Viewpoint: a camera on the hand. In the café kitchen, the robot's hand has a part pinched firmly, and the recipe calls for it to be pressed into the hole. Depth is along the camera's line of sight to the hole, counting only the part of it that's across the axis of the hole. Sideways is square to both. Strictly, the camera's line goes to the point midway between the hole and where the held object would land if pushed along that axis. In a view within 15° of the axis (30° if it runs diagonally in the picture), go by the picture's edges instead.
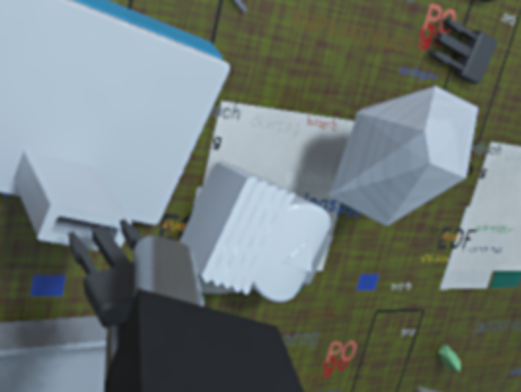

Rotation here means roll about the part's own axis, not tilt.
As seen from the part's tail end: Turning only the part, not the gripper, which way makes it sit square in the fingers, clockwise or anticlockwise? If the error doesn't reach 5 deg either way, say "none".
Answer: Clockwise
